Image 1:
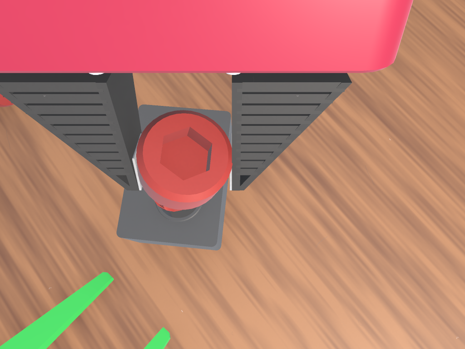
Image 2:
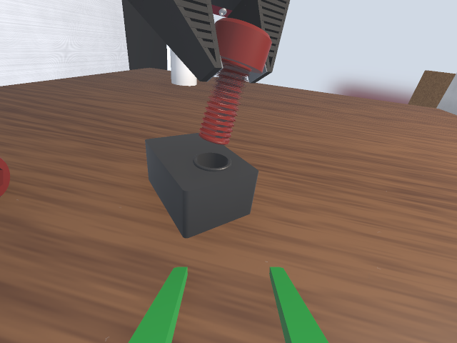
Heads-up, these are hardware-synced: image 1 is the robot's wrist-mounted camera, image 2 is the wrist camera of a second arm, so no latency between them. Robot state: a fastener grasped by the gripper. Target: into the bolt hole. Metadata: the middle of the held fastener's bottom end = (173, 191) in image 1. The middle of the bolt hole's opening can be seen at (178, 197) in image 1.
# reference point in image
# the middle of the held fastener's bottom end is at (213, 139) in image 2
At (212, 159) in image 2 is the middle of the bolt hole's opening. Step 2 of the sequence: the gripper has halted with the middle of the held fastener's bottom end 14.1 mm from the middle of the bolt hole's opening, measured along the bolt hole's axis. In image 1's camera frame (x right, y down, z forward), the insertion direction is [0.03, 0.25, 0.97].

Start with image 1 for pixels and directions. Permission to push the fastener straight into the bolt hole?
Not yet. Swing the fastener's tail end 15° to the left, pivoting on its tip. Then slide it straight in.
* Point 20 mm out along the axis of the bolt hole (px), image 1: (171, 188)
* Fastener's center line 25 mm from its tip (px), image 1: (177, 178)
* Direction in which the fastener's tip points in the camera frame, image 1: [-0.22, 0.24, 0.94]
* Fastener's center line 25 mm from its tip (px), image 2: (225, 98)
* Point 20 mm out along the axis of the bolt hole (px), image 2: (214, 130)
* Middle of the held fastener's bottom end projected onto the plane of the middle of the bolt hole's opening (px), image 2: (211, 159)
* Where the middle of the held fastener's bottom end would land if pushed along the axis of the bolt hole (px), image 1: (178, 197)
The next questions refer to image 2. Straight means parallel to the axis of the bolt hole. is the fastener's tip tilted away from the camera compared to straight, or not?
no
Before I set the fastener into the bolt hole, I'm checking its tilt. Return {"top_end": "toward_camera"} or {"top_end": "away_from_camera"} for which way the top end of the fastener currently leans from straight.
{"top_end": "away_from_camera"}
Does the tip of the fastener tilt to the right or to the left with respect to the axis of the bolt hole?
Left
